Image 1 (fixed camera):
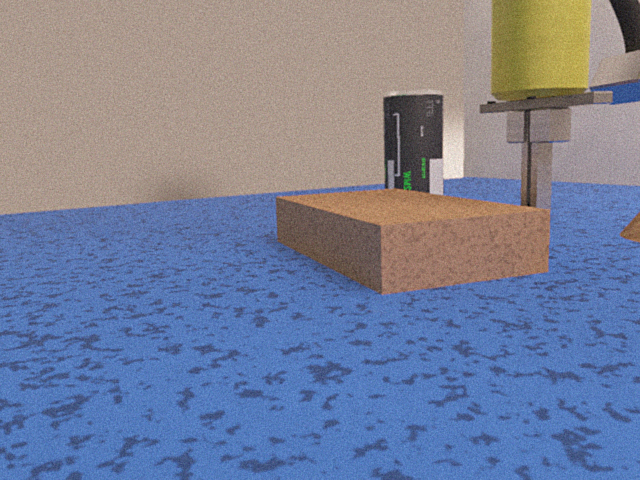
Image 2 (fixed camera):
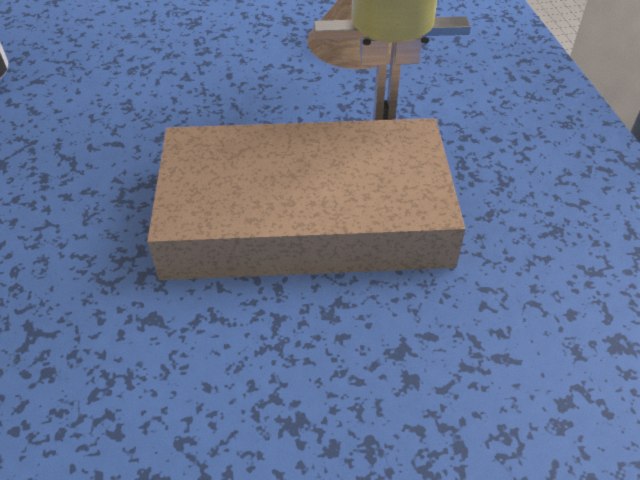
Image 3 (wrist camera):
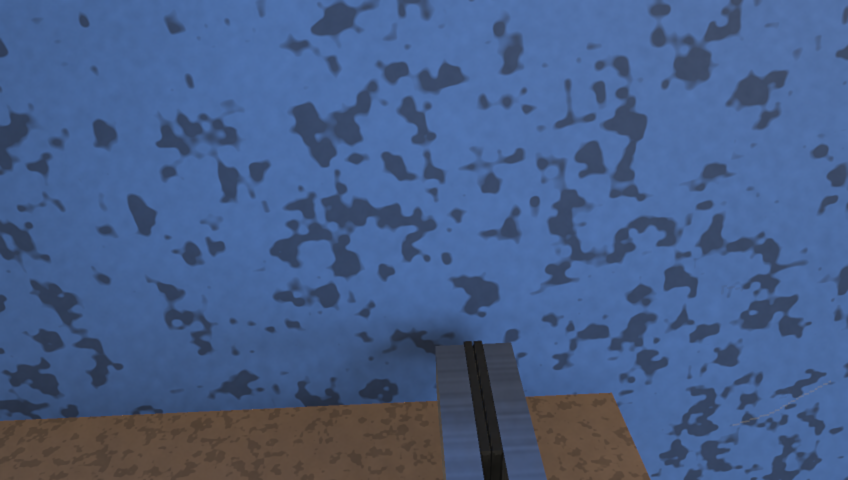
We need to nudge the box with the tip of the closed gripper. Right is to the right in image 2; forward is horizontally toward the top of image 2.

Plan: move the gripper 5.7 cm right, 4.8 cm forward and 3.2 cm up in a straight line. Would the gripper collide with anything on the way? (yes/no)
no
